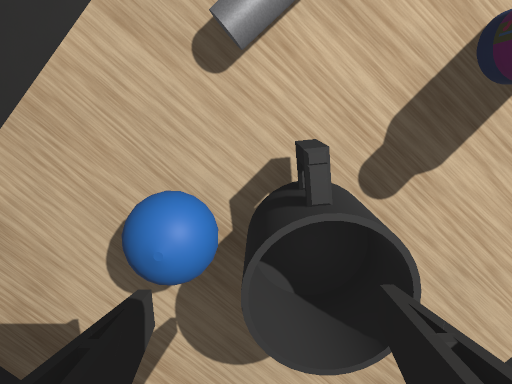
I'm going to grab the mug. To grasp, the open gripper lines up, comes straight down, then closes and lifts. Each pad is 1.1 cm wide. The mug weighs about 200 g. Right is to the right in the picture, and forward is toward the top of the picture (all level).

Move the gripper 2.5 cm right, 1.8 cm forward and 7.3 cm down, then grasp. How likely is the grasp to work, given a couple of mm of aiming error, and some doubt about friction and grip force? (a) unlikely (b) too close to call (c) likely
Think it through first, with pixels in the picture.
Open fingertips: (250, 186) and (383, 183)
Their height above the table: 6.6 cm
Way in: clear.
Between the pads: nothing. They close 0.3 cm short of it.
Answer: a
